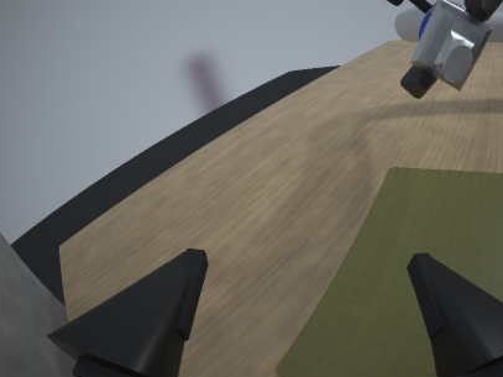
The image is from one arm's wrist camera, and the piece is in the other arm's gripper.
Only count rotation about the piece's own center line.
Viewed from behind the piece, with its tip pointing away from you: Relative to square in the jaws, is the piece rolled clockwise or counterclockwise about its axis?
clockwise
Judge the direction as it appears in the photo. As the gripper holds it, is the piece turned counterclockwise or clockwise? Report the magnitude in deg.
counterclockwise, 12.5°
